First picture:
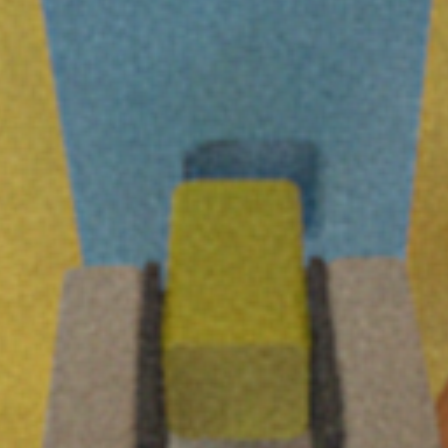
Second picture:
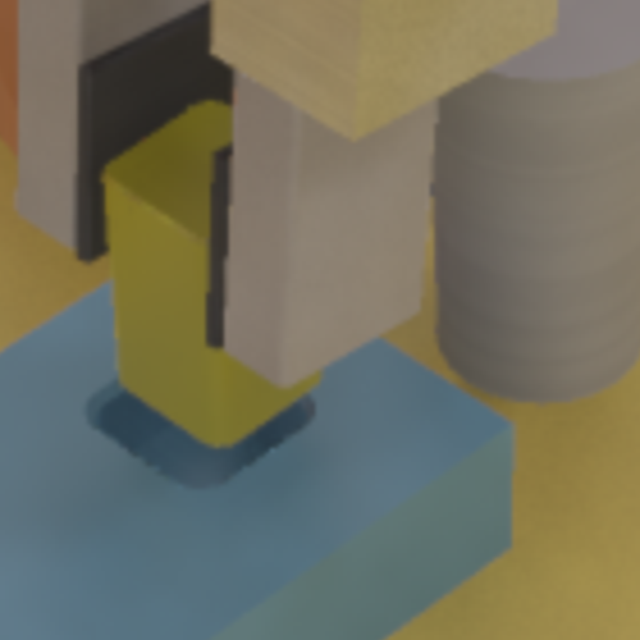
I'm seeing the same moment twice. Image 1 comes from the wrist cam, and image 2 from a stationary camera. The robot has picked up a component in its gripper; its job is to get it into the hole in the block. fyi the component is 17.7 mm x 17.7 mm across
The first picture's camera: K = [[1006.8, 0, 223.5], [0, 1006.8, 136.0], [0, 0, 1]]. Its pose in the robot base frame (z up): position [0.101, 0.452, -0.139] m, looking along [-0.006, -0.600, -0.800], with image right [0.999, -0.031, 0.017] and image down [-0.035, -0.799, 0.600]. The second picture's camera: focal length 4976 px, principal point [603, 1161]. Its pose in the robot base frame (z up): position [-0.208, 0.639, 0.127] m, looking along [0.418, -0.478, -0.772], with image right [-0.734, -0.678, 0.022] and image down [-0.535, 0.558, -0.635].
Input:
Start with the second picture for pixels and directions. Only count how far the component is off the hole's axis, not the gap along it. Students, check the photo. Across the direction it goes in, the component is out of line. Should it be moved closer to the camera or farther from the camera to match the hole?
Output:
Farther
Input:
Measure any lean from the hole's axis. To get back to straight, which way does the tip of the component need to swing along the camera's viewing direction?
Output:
Toward the camera
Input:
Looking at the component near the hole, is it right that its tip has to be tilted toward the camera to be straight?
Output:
Yes
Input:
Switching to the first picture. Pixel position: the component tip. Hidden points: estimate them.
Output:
[236, 227]
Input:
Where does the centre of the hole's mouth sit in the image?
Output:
[254, 195]
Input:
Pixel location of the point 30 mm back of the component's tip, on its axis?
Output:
[237, 392]
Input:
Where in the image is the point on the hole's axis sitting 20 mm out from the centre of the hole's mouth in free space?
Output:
[261, 293]
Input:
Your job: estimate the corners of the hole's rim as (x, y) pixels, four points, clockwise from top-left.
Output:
[188, 147], [319, 142], [316, 239], [194, 243]
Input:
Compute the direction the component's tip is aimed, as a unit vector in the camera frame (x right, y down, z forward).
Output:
[0.01, -0.58, 0.81]
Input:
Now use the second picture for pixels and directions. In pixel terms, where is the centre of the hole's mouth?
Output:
[200, 409]
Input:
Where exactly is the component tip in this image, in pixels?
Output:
[220, 377]
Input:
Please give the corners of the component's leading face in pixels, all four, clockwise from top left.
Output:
[114, 378], [221, 304], [327, 376], [220, 453]
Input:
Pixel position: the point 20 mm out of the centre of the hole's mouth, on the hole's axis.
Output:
[193, 271]
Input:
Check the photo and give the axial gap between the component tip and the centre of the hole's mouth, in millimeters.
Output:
6 mm
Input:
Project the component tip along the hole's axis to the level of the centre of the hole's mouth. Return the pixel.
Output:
[222, 418]
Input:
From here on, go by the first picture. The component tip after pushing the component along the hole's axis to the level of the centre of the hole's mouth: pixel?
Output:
[235, 199]
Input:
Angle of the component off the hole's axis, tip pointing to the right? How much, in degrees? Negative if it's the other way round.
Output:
1
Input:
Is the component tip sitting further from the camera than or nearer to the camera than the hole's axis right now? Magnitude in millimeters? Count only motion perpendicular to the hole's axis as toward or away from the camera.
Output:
Further, 1 mm
